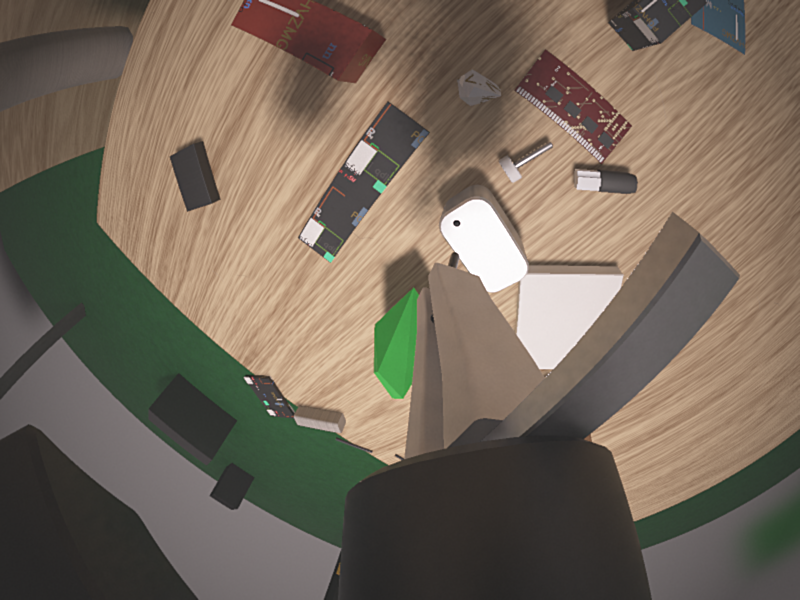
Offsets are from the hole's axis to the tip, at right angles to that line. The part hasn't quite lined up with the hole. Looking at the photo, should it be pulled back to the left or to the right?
It should be pulled back to the left.

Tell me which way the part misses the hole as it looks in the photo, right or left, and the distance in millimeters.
Right, 2 millimeters
